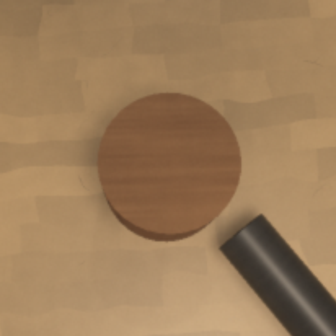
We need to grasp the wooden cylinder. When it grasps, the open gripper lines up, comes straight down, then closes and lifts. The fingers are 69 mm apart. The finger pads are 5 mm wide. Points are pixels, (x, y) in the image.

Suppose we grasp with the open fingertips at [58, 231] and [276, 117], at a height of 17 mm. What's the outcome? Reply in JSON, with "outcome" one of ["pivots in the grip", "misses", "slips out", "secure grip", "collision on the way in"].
{"outcome": "secure grip"}
